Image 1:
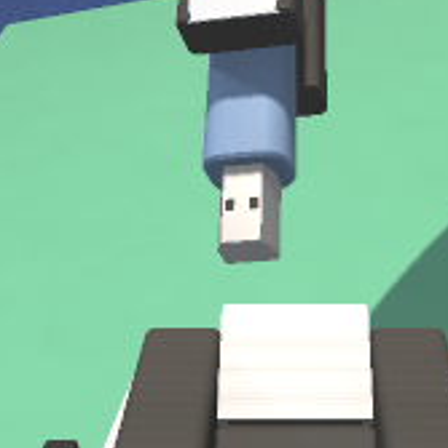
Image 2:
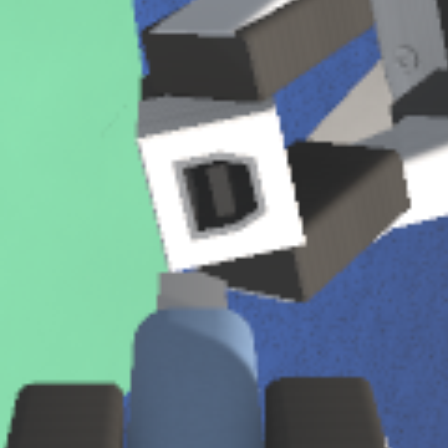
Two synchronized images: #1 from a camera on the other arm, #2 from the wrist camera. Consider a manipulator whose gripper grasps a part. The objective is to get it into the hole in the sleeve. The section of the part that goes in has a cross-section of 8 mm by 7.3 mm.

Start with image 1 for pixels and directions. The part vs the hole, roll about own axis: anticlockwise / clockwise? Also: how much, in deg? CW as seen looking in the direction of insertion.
Clockwise, 11°

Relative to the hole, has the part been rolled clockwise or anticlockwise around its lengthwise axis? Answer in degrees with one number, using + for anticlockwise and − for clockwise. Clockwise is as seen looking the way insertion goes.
-11

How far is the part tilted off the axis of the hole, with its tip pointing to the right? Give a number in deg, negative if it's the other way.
0

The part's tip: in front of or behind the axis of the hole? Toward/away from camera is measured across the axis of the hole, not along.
Behind

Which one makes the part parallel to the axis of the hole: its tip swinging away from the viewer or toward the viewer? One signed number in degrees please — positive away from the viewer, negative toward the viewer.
0
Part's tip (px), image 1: [246, 252]
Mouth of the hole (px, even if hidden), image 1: [295, 326]
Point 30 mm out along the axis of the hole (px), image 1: [295, 122]
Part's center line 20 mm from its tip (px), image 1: [251, 128]
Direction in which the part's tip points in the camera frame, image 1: [0.00, 0.79, -0.61]
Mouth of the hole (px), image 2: [221, 193]
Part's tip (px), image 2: [192, 303]
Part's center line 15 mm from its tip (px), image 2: [194, 379]
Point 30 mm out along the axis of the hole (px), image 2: [232, 324]
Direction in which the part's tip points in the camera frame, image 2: [-0.01, -0.21, 0.98]
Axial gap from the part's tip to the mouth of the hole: 11.9 mm
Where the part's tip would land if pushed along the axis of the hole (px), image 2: [191, 253]
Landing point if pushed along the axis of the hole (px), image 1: [243, 339]

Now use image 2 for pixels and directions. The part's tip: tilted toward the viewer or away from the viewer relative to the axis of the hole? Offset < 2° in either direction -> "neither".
neither
